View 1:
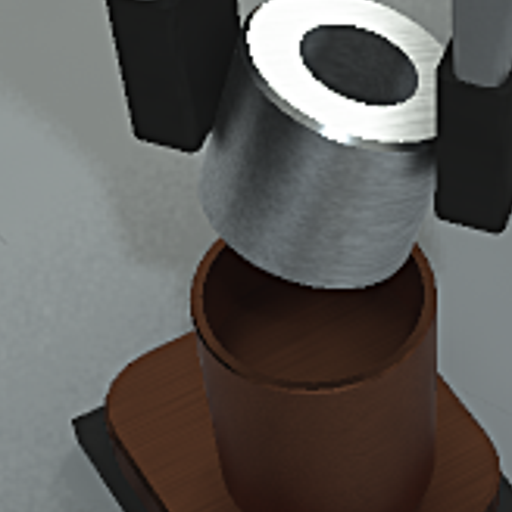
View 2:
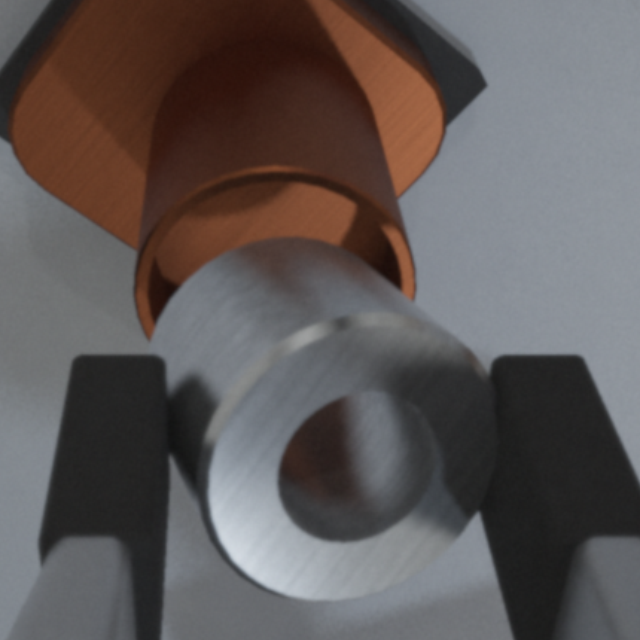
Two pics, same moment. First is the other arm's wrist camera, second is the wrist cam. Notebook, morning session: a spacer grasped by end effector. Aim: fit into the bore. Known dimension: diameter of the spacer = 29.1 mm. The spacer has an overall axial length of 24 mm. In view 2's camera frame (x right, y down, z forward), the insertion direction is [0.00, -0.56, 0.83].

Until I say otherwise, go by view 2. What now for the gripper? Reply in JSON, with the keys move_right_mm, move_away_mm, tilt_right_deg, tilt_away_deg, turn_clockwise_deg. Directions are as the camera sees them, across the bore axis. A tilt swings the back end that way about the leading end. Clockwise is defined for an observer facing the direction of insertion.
{"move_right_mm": 0.3, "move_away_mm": 1.4, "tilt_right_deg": -16, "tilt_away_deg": 12, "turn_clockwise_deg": 0}
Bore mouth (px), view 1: (313, 292)
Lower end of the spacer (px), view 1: (307, 208)
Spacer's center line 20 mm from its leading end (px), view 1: (350, 88)
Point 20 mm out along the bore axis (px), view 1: (304, 193)
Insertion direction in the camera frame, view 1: [-0.04, 0.49, 0.87]
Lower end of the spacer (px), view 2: (277, 365)
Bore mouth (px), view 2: (274, 295)
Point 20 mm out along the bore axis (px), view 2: (282, 399)
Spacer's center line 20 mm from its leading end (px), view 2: (343, 450)
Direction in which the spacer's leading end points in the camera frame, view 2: [-0.26, -0.35, 0.90]
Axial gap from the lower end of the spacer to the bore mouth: 15.8 mm
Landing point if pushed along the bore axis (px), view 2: (272, 286)
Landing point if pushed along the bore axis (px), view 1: (314, 285)

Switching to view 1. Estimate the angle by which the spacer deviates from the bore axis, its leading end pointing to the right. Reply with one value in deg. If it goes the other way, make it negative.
-19

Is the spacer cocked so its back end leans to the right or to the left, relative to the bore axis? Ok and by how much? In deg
Right, 19°
